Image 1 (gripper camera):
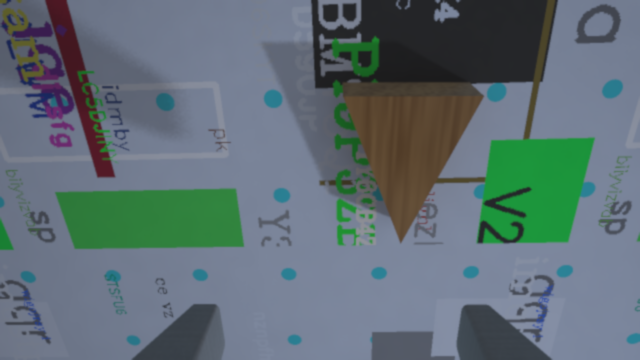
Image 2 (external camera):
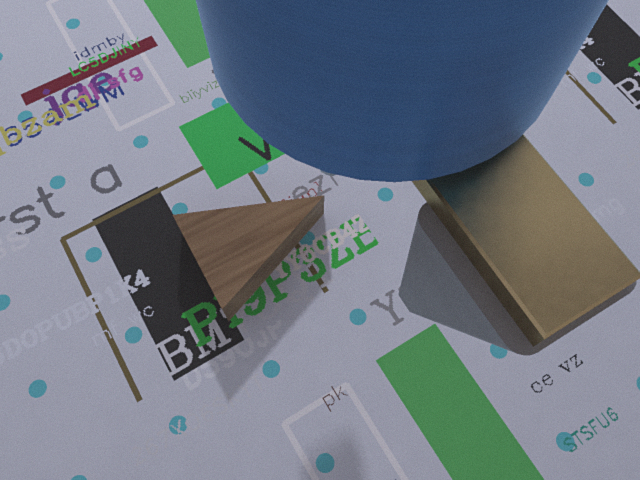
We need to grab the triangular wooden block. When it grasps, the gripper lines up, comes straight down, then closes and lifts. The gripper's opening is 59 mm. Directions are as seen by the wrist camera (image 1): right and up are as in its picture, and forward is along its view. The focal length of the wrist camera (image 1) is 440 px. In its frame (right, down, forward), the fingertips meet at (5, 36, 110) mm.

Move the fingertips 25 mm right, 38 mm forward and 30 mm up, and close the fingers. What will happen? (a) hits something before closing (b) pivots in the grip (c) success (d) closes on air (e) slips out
c
